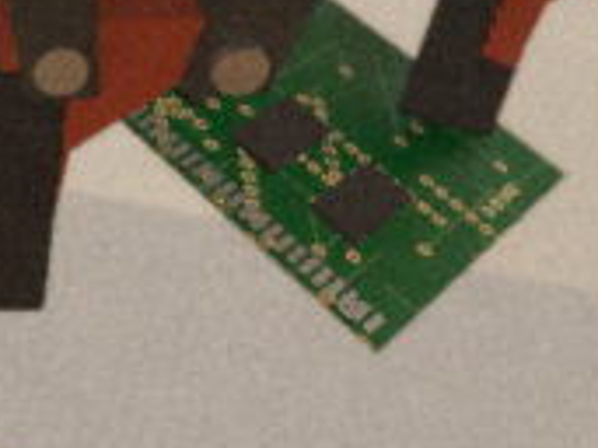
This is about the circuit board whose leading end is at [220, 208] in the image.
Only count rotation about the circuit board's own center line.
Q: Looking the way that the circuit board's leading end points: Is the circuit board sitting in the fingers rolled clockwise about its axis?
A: no
